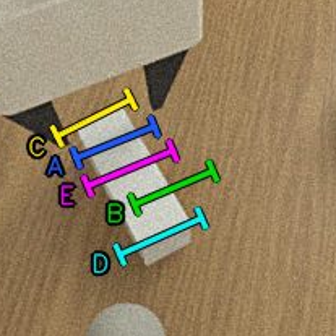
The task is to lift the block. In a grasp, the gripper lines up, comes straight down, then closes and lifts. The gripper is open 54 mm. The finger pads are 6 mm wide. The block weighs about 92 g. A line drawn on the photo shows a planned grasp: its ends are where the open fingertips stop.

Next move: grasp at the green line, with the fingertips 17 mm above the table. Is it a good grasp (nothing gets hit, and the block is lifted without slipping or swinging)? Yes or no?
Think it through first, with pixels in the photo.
Open fingertips: [134, 204] and [212, 171]
Way in: a finger hits the block at [132, 195].
Answer: No
